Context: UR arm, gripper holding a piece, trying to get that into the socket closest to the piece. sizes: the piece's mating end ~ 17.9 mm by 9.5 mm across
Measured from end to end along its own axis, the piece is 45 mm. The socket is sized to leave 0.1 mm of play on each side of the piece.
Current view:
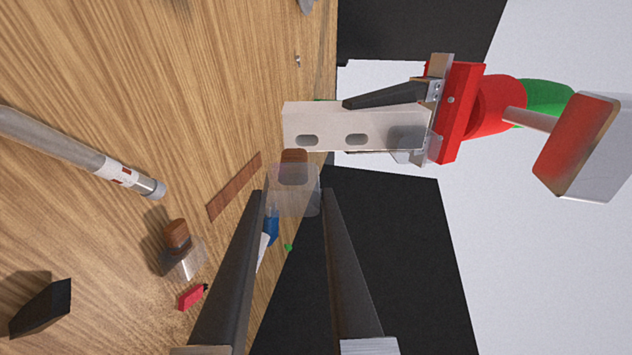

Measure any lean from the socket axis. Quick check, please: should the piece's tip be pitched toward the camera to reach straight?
No
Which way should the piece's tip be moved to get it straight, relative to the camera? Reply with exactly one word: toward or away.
away
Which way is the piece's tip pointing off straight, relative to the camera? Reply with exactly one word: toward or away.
toward
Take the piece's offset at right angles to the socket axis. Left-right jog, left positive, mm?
-8 mm
